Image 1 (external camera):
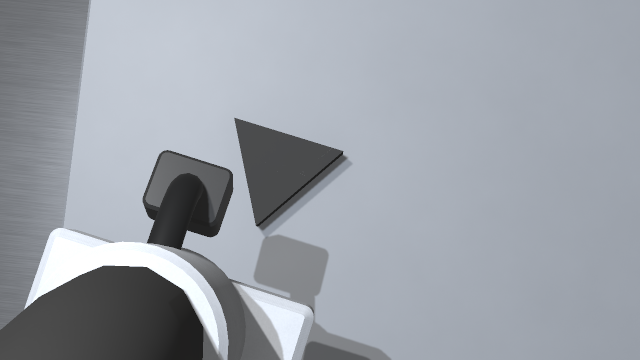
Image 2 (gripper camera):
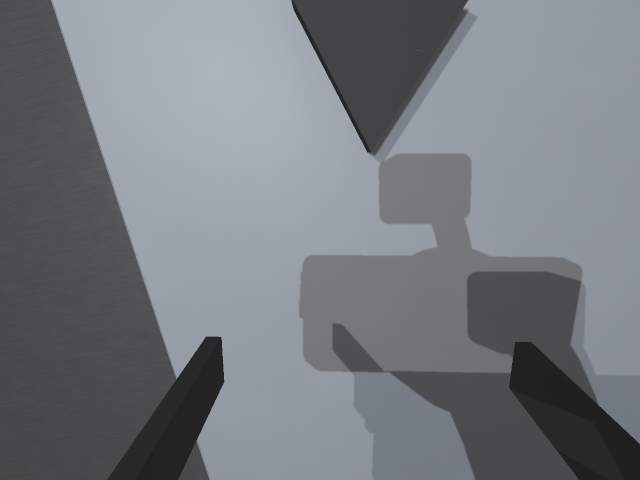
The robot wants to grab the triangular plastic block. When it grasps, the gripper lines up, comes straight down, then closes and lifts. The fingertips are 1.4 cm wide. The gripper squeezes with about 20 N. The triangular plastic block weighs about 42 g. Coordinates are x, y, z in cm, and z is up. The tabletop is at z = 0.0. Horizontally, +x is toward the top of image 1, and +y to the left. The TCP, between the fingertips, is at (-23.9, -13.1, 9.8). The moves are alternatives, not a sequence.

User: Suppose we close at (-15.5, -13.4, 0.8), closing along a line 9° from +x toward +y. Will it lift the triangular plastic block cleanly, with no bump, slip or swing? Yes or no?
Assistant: No

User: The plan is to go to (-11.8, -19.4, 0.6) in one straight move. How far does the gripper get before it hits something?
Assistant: About 14.2 cm

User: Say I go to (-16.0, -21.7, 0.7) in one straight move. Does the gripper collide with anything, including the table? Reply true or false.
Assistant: true
